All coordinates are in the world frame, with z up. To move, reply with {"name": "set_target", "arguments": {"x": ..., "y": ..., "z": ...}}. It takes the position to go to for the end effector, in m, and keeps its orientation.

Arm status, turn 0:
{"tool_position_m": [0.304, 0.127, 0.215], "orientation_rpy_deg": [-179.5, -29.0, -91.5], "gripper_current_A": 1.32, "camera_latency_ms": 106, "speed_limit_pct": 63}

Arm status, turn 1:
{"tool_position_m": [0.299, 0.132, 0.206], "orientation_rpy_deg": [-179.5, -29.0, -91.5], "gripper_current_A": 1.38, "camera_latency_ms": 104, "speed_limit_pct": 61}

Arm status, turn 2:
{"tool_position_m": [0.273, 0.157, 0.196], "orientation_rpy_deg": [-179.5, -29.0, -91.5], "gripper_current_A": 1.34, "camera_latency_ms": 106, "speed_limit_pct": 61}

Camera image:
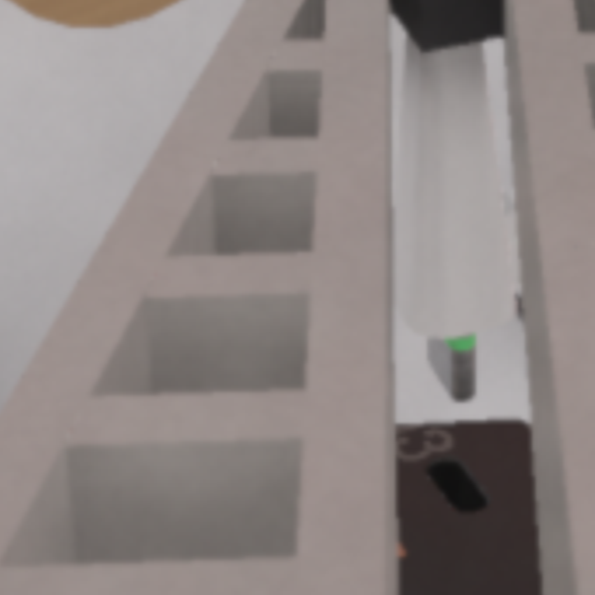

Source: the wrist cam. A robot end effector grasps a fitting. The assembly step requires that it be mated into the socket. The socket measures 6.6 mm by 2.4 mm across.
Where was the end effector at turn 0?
[0.304, 0.127, 0.215]
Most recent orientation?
[-179.5, -29.0, -91.5]
